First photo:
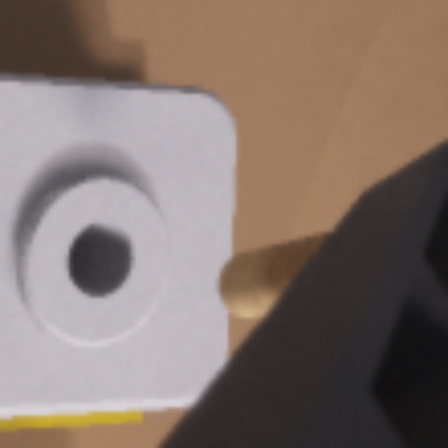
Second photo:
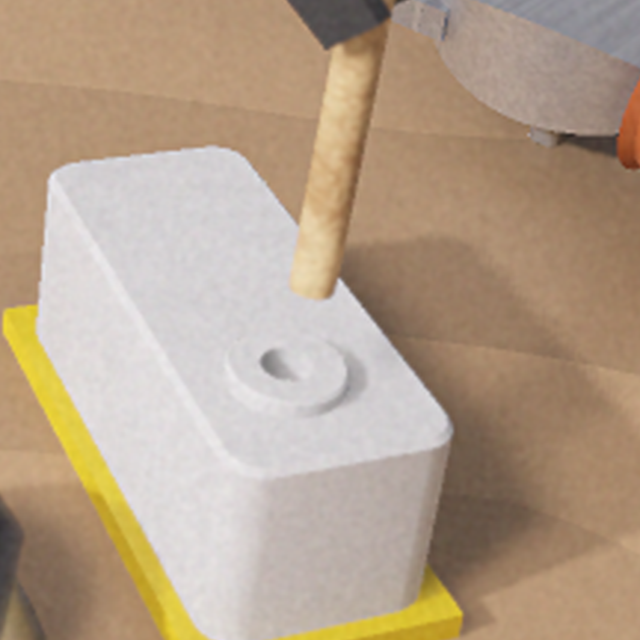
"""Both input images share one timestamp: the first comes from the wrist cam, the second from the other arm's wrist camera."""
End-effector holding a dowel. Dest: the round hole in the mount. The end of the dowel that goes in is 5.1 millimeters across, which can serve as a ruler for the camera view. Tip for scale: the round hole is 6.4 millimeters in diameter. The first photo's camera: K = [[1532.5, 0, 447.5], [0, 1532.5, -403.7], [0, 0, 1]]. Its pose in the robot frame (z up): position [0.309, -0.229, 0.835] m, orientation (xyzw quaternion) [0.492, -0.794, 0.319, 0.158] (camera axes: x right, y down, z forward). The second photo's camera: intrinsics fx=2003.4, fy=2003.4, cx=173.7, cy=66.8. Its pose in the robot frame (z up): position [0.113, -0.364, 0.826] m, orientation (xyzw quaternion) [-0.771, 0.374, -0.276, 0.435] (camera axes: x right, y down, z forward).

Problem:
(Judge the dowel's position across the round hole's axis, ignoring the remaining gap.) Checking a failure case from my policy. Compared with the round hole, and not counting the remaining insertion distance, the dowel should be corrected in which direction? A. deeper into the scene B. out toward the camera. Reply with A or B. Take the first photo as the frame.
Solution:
B

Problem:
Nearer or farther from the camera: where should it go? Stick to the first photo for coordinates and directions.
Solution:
nearer

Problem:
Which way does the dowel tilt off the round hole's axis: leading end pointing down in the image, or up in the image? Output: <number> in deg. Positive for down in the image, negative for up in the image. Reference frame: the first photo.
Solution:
4

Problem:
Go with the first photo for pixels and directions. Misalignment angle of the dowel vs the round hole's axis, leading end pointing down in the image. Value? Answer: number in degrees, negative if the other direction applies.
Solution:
4

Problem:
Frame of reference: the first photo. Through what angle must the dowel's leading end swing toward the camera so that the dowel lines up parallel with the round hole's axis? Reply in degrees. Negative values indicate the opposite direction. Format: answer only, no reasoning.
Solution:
3

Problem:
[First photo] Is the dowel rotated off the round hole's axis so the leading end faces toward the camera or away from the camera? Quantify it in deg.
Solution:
away, 3 degrees
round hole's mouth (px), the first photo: (100, 259)
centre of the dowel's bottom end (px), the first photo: (245, 284)
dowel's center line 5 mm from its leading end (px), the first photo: (271, 279)
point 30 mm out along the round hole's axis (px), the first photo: (256, 247)
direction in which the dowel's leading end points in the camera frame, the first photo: [-0.52, 0.42, 0.74]
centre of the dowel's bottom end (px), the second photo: (312, 287)
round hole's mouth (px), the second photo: (287, 364)
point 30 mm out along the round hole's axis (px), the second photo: (323, 136)
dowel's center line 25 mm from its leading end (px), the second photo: (353, 76)
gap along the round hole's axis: 0.016 m
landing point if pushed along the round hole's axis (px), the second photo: (293, 403)
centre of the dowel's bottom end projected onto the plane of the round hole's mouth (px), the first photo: (167, 287)
